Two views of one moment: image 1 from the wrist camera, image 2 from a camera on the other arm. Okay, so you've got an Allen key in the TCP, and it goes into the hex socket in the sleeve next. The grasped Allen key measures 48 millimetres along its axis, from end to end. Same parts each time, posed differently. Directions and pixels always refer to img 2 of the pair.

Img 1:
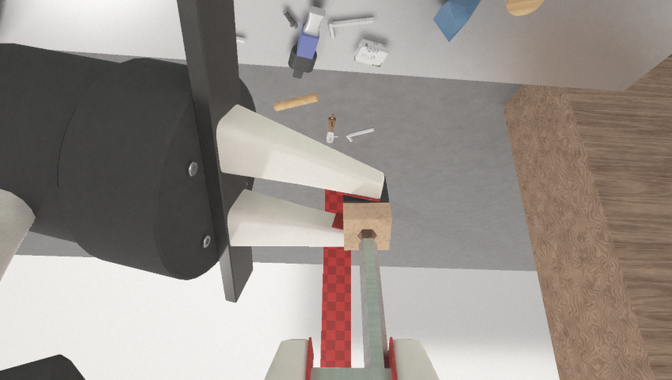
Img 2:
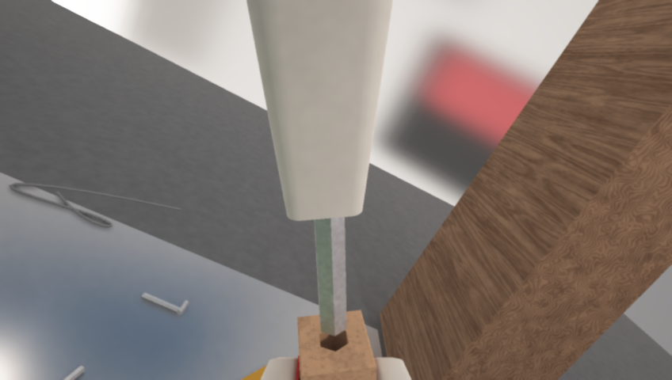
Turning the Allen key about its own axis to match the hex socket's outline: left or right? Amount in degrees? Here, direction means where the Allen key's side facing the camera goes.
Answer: 0°

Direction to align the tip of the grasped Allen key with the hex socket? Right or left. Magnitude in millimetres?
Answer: 0.0 mm

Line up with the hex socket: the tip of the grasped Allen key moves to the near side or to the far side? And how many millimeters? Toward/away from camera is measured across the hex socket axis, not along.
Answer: 0.0 mm

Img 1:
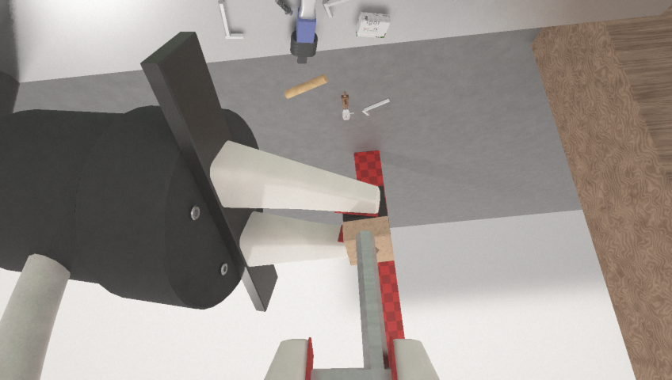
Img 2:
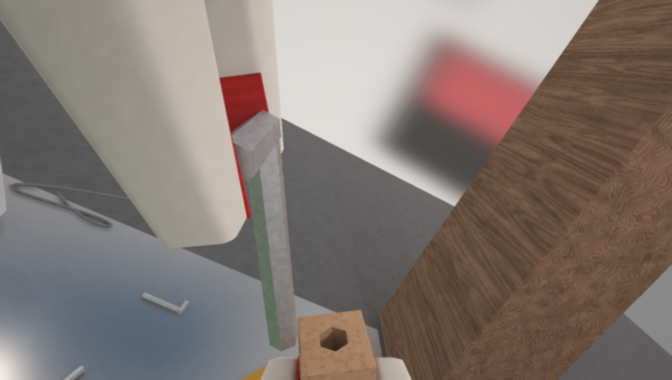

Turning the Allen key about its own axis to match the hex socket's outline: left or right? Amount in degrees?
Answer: right, 10°

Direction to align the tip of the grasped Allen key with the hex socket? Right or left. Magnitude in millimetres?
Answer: right, 10.5 mm

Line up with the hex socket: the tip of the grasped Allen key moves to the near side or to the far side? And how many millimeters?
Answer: far side, 0.3 mm
